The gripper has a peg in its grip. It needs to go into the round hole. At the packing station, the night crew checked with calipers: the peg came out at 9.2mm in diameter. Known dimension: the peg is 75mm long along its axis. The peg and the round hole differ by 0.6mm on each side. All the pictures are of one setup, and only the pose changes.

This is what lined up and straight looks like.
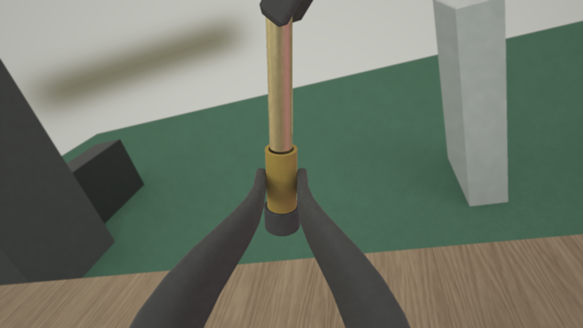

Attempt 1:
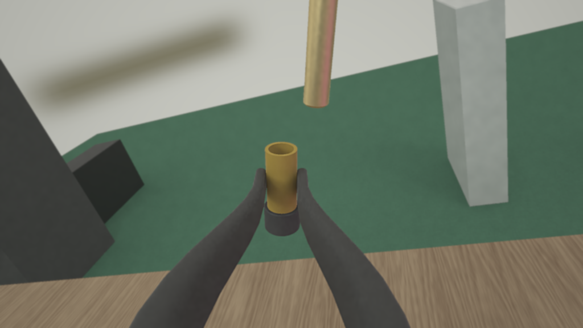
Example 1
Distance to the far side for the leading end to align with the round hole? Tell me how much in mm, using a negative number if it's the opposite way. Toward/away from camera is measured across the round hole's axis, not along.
5
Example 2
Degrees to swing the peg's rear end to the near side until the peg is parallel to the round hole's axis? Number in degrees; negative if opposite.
0
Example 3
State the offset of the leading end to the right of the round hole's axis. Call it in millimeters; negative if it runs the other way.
13
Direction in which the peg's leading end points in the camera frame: [-0.04, 0.88, 0.48]

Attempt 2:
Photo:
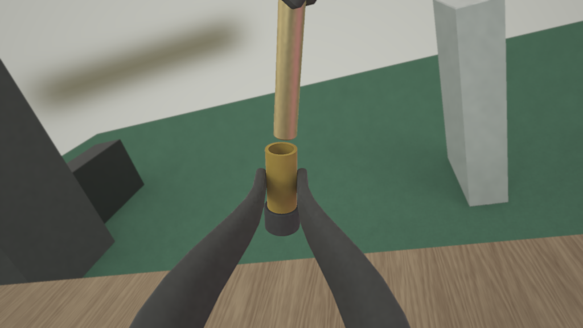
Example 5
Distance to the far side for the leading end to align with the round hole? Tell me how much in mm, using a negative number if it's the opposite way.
1
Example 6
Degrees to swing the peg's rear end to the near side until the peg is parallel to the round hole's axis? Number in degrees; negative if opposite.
-1
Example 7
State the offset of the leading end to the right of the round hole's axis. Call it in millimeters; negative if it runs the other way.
2
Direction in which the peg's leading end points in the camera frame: [-0.06, 0.87, 0.50]
